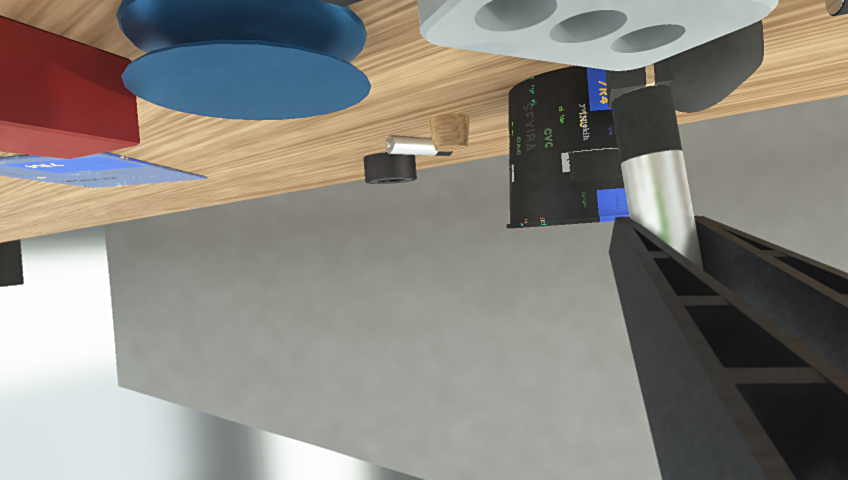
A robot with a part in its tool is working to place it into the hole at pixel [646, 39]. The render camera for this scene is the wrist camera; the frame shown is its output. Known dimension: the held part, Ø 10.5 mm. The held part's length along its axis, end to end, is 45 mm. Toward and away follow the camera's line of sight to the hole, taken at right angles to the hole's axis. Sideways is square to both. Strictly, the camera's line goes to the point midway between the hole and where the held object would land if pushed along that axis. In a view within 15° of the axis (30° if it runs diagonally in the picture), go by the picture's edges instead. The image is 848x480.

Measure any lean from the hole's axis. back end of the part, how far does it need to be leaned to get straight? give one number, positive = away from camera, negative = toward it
+3°

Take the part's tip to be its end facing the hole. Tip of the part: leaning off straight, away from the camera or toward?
Away

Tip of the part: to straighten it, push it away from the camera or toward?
Toward

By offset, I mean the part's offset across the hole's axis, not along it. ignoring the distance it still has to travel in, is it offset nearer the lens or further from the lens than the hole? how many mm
nearer the lens, 5.5 mm

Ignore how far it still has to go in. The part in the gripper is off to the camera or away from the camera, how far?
To the camera, 5.5 mm.

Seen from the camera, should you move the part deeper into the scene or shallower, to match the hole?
Deeper

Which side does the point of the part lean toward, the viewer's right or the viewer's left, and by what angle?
The viewer's left, 5°

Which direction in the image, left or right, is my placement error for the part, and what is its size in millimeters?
Left, 1.8 mm

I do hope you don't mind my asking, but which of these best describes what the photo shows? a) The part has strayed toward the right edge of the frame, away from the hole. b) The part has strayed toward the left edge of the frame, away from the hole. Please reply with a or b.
b

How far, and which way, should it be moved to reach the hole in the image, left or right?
1.8 mm right
